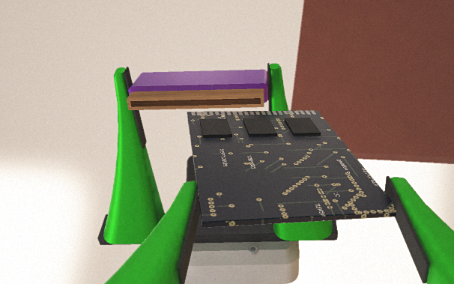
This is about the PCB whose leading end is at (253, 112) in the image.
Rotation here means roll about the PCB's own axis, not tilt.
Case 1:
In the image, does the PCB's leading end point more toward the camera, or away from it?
away

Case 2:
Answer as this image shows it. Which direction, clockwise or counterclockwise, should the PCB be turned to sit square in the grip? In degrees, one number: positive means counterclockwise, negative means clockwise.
5
